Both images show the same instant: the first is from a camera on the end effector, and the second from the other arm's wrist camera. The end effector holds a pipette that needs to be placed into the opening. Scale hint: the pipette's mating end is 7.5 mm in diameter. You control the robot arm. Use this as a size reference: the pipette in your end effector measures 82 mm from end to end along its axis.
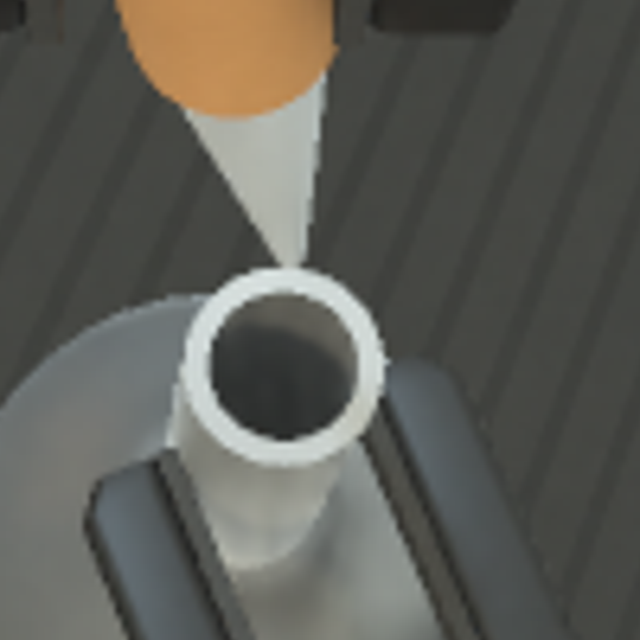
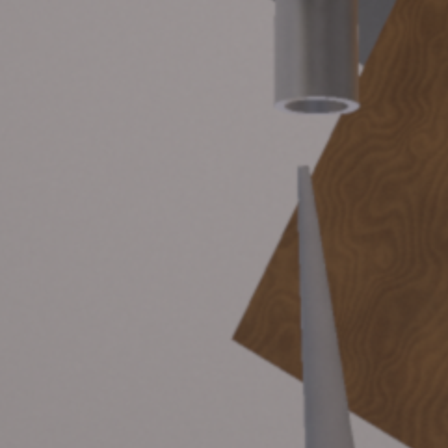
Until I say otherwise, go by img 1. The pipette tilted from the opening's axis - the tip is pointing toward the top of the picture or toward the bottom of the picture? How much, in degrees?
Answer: 1 degree down
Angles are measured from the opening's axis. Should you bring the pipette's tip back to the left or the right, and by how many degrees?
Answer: The left, 6°
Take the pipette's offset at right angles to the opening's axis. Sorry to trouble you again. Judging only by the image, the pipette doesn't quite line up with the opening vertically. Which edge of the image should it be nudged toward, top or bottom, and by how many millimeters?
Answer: Bottom, 4.6 mm
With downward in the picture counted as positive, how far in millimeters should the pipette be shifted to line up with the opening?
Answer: +4.6 mm
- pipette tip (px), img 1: (290, 255)
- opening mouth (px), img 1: (283, 366)
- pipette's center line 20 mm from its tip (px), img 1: (270, 166)
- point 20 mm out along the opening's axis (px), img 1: (309, 296)
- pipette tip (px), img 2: (302, 166)
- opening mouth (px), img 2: (316, 106)
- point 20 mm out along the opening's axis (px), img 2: (316, 271)
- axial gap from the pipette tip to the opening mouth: 6.7 mm
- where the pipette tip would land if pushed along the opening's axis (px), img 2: (303, 114)
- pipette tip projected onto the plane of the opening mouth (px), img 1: (282, 279)
